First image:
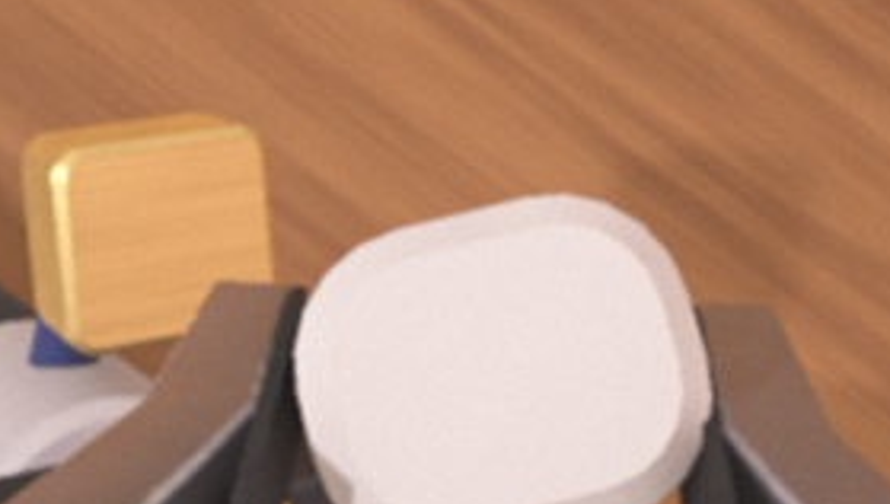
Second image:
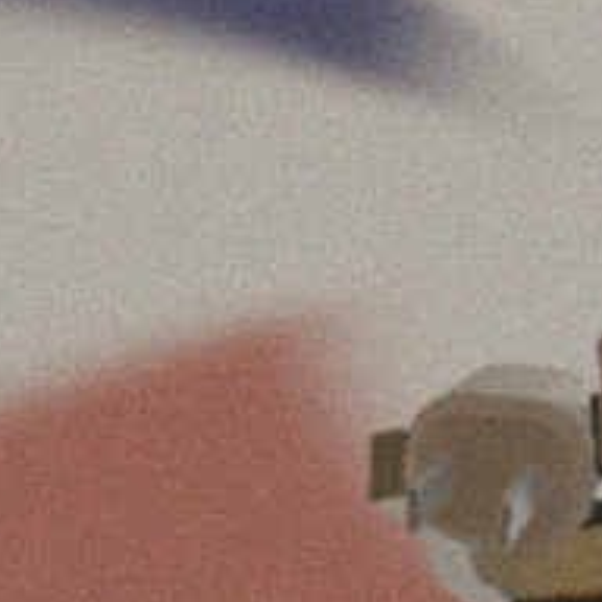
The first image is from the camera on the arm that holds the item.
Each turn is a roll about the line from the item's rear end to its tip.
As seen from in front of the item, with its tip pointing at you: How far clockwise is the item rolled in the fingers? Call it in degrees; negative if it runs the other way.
17.6

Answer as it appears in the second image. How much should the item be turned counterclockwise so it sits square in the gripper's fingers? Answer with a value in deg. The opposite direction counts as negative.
17.6

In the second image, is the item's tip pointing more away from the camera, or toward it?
toward

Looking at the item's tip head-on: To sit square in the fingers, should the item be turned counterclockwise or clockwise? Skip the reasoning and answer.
counterclockwise
